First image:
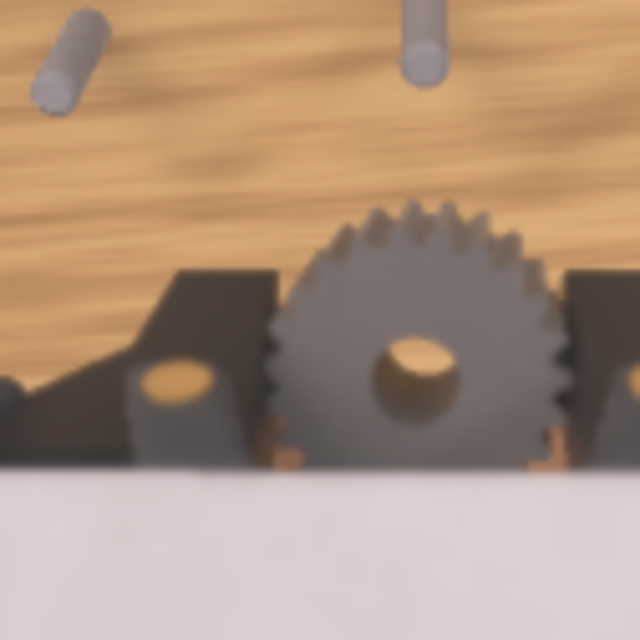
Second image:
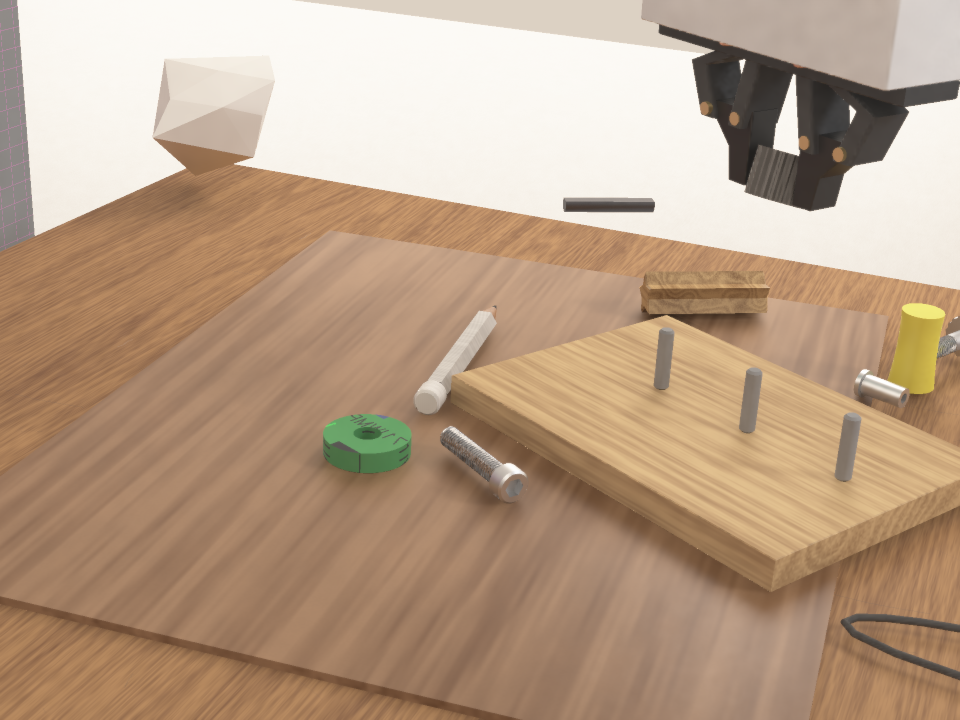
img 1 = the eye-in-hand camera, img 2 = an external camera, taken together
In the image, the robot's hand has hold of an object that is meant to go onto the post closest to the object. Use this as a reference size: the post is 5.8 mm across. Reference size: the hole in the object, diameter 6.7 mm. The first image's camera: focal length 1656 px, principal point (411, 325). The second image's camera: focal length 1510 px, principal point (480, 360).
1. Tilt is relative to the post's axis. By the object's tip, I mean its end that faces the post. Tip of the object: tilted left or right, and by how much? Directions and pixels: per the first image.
Right by 3.1°

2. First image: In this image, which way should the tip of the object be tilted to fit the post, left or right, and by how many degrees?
Left, 3.1 degrees

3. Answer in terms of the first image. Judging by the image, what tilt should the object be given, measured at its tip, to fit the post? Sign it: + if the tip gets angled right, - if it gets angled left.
-3.1°

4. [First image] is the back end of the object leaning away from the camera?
no
